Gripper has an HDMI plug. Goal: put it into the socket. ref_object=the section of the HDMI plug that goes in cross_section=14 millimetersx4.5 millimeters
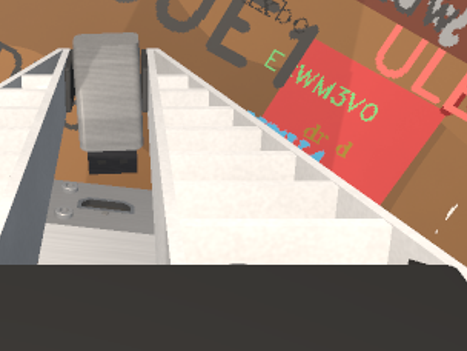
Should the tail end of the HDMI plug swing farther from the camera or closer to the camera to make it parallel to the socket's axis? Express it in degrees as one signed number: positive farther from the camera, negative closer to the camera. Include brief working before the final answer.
If it were straight, the HDMI plug would be seen about 65° from end-on
It's seen about 55° from end-on
Its tail end leans 65 - 55 = 10° closer to the camera, so its tip points farther from the camera
=> 10
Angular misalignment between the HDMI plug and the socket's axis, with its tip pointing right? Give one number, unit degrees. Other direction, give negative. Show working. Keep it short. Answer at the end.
Tip at (113, 169)
30 mm back along its center line: (107, 77)
If it were straight, that would be at (124, 71)
The difference has a component of 15.6 px left
At about 3.65 px/mm, that's 15.6 / 3.65 = 4.3 mm
Its tail end leans asin(4.3 / 30) = 8° that way, so its tip points right
=> 8
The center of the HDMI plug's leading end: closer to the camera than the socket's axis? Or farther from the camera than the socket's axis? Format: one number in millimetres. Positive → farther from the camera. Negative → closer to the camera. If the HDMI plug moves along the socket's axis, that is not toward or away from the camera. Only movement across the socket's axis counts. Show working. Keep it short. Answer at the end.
Tip at (113, 169), socket at (106, 205)
Gap along the axis ≈ 10.8 mm
Pushed straight in, it lands at (109, 203)
Its miss has a component of 2.1 px farther from the camera
Scale that way ≈ 1.65 px/mm
Offset = 2.1 / 1.65 = 1.3 mm
=> 1.3
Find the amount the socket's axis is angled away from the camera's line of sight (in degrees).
62
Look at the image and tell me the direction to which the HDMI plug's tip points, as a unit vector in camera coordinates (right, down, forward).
[0.04, 0.90, 0.44]
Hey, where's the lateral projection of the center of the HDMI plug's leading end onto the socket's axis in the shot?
(109, 171)
